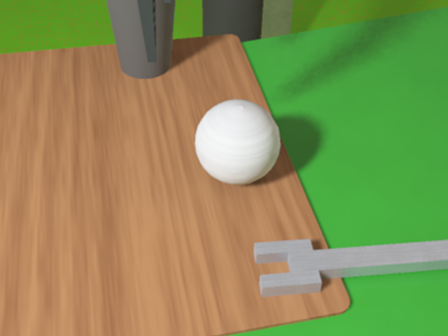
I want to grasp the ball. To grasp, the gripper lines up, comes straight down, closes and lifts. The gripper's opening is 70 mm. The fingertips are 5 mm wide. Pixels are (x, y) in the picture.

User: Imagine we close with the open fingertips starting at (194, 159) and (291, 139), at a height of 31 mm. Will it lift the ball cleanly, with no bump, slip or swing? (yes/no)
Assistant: yes
